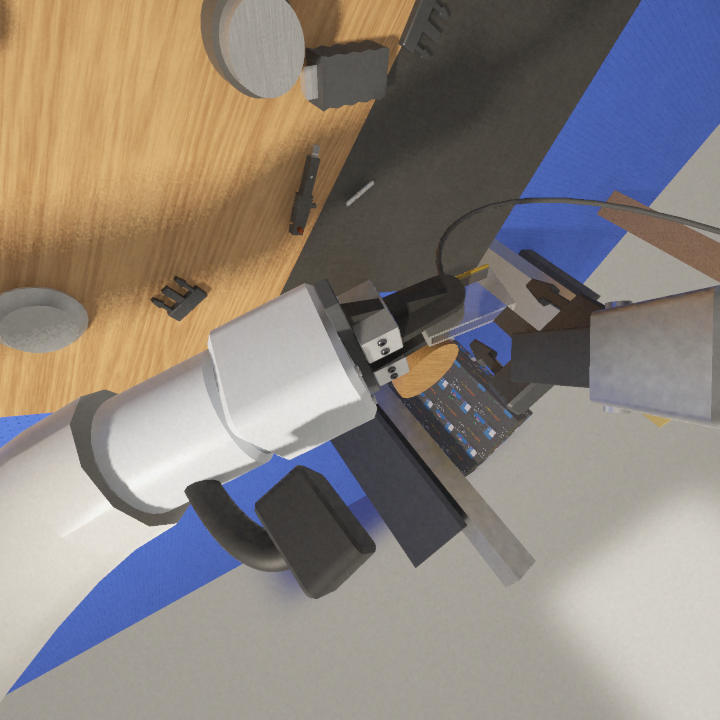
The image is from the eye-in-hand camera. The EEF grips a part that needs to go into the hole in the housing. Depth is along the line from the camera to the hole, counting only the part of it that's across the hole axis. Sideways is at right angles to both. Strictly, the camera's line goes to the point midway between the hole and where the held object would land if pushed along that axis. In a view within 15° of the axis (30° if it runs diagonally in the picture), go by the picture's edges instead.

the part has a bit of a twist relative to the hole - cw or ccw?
ccw
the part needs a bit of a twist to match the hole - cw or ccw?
cw
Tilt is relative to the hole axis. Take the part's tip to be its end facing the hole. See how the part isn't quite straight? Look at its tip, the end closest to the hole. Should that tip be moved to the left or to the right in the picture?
Right
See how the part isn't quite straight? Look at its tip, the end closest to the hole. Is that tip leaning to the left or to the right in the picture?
Left
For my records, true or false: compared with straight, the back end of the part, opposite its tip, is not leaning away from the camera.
True
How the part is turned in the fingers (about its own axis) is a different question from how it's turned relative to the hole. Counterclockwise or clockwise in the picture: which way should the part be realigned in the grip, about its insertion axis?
counterclockwise
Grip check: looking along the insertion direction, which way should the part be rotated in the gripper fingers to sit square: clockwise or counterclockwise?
Counterclockwise
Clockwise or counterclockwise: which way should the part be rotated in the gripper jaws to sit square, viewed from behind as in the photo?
Counterclockwise
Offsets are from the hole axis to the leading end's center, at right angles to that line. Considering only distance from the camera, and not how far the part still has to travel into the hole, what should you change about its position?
Move it farther from the camera
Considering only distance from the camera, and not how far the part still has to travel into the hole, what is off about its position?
It is too close to the camera
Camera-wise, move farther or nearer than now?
Farther
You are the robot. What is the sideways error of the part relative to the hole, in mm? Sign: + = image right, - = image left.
+12.4 mm
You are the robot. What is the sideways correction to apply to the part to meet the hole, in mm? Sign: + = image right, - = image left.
-12.4 mm
